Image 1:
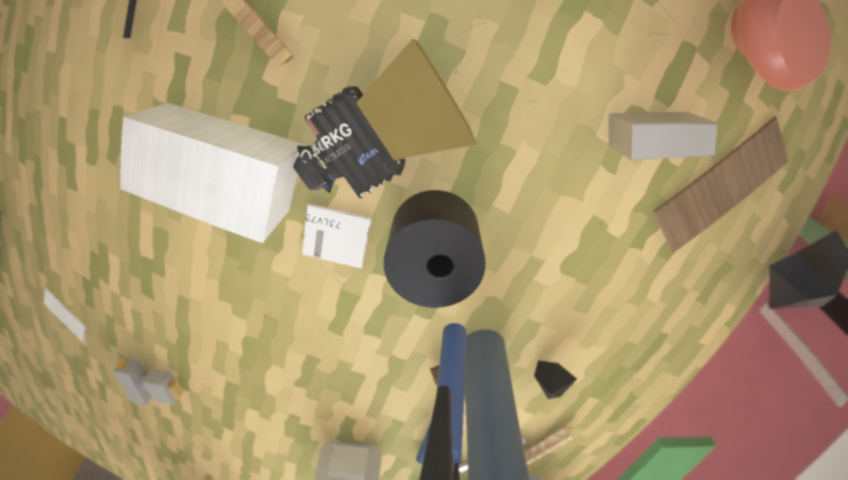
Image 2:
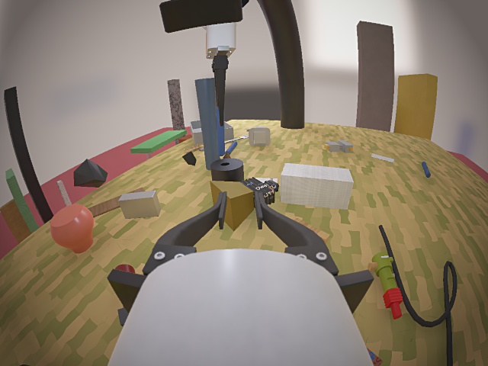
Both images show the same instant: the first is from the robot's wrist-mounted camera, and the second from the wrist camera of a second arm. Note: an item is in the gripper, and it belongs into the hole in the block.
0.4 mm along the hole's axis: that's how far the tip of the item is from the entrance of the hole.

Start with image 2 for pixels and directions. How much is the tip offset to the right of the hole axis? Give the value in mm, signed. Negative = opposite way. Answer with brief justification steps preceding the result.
Tip at (221, 155), hole at (224, 163)
Gap along the axis ≈ 0.4 mm
Pushed straight in, it lands at (221, 155)
Its miss has a component of 2.8 px to the left
Scale that way ≈ 0.74 px/mm
Offset = 2.8 / 0.74 = 3.8 mm
=> -3.8
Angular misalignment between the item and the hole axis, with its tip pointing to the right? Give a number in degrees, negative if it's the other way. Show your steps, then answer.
Tip at (221, 155)
30 mm back along its center line: (220, 134)
If it were straight, that would be at (219, 134)
The difference has a component of 1.5 px to the right
At about 0.73 px/mm, that's 1.5 / 0.73 = 2.1 mm
Its back end leans asin(2.1 / 30) = 4° that way, so its tip points to the left
=> -4
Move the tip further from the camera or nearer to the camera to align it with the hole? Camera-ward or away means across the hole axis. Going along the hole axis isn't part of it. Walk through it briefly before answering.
Image 2: tip at (221, 155), hole at (224, 163)
Image 1: tip at (454, 329), hole at (440, 267)
Let g be the gap along the axis, d the offset away from image 2's camera, and s the offset to the right in image 2
s ≈ -3.8 mm
In image 2 it looks 12.5 mm out along the axis: 0.93 g + 0.37 d = 12.5
In image 1 it looks 28.2 mm out along the axis: 0.51 g + 0.86 d + 0.07 s = 28.2
Solving: g = 0.4 mm, d = 32.9 mm
=> Nearer
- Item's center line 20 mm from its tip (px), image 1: (452, 359)
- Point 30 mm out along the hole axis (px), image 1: (440, 311)
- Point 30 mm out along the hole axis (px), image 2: (222, 141)
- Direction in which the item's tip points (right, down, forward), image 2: [-0.02, 0.90, 0.44]
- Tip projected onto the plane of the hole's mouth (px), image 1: (454, 328)
